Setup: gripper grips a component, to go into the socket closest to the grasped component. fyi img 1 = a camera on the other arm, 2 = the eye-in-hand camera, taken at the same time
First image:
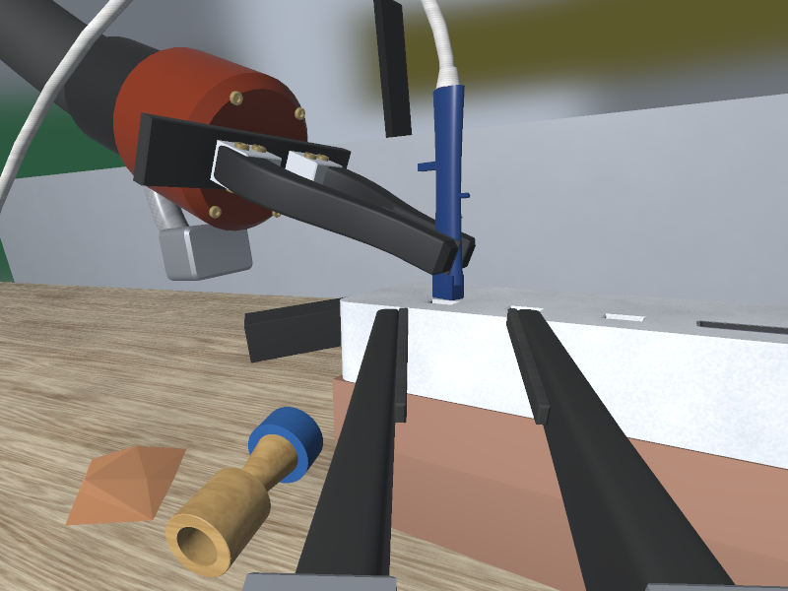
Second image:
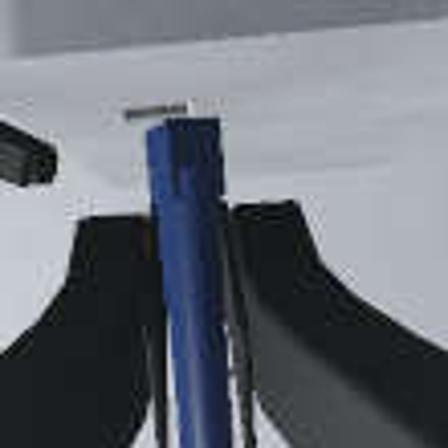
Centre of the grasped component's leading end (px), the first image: [447, 298]
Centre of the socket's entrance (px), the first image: [441, 301]
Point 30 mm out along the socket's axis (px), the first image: [441, 211]
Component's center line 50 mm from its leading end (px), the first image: [448, 145]
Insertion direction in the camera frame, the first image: [0.02, 0.99, 0.16]
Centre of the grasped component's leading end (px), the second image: [181, 124]
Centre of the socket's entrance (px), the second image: [158, 113]
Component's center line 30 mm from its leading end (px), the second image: [203, 402]
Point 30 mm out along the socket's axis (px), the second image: [181, 396]
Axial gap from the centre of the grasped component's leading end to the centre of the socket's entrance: 1 mm
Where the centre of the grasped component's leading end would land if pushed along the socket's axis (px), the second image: [180, 113]
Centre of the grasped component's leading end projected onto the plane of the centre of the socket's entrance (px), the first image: [447, 301]
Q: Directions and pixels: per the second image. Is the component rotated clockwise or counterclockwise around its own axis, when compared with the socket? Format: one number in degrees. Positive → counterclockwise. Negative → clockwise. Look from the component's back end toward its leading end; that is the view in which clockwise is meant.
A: -18
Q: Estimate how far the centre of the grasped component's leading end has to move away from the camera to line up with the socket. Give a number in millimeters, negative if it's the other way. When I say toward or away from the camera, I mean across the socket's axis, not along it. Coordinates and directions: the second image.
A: -1
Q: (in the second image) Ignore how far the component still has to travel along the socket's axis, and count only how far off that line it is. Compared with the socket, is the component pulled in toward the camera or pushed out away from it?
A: Pushed out
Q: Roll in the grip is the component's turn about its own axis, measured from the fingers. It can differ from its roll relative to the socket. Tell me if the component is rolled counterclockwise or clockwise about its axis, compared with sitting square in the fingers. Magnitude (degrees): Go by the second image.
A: Clockwise, 17°
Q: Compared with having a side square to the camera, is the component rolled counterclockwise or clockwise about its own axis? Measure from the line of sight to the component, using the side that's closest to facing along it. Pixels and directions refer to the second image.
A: Clockwise
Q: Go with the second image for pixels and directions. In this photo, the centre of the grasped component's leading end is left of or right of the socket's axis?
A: Right
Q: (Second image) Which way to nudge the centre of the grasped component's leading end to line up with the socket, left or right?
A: Left
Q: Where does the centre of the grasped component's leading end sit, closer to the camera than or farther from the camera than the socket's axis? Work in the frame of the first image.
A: Farther
